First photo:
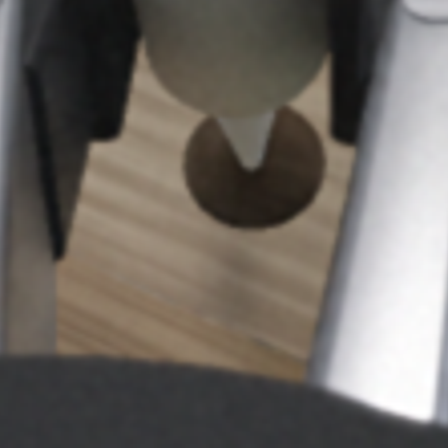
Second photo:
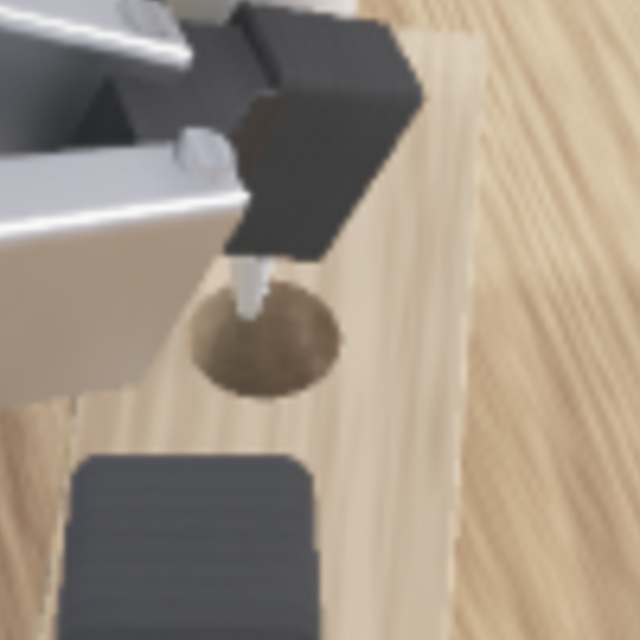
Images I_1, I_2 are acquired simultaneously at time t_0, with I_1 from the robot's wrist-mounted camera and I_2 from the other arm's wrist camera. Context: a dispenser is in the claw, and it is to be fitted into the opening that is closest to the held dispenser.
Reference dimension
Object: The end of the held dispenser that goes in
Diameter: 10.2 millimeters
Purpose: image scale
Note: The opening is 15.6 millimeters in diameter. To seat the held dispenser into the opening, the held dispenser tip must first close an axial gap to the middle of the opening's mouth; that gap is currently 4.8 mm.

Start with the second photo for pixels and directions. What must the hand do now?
It's lined up and straight, so slide it straight in.
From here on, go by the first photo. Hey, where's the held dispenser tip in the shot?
x=251, y=159
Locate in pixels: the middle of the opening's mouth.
x=254, y=163
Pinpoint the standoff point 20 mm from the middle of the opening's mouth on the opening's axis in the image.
x=244, y=78
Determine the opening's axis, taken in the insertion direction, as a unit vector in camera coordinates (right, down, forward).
[0.00, 0.57, 0.82]
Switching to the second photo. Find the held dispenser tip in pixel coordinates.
x=248, y=311
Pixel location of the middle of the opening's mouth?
x=263, y=338
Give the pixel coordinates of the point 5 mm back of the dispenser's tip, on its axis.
x=249, y=277
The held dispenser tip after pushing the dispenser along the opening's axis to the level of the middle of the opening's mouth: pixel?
x=247, y=341
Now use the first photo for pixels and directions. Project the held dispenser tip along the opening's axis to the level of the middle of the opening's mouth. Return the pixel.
x=253, y=177
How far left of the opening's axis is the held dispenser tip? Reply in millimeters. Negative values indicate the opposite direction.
0.3
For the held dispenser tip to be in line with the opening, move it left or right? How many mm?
0.3 mm right
